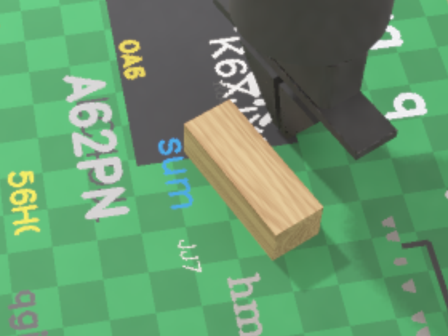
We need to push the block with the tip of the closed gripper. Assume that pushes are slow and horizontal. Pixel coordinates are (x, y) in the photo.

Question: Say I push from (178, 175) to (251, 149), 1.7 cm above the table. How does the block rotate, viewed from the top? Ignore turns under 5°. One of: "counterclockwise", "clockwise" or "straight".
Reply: clockwise
